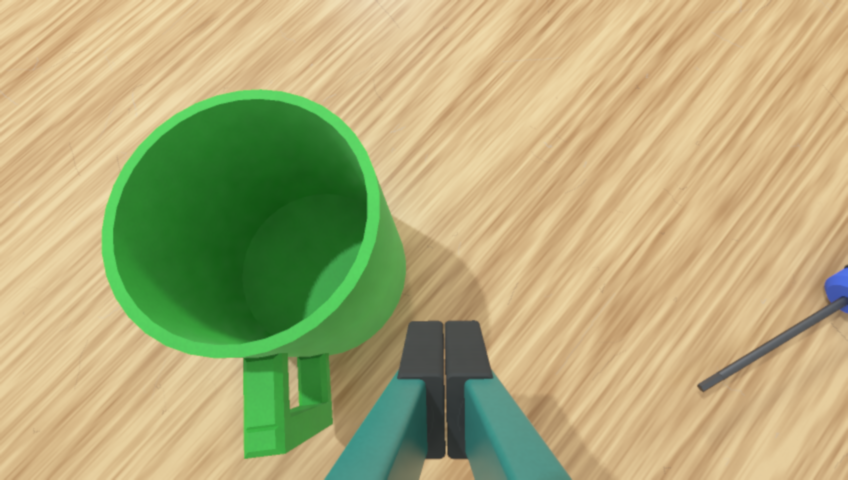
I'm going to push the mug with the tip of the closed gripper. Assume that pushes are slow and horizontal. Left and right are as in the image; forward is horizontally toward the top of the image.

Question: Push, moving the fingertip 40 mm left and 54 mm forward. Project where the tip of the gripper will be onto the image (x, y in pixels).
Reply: (320, 182)

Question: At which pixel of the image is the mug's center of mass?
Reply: (297, 266)

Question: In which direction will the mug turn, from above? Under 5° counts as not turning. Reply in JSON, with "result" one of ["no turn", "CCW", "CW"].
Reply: {"result": "CCW"}
